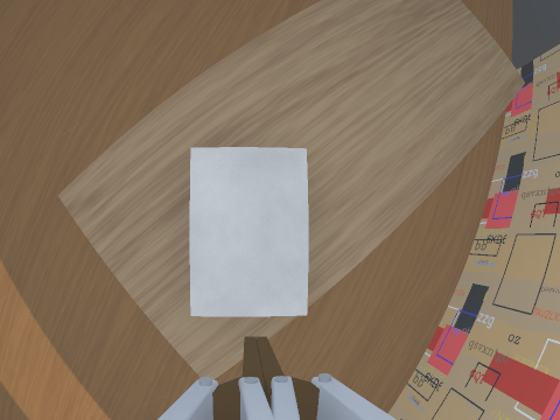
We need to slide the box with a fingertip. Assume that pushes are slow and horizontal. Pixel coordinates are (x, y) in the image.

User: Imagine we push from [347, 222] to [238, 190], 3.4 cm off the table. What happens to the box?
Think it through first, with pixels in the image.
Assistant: In the image, it goes mostly left.
The center of mass is at [248, 232].
The push's line passes above the center of mass.
Pushing left, above the center of mass, turns it counterclockwise.
Answer: It slides, and turns counterclockwise by about 30° (seen from above).
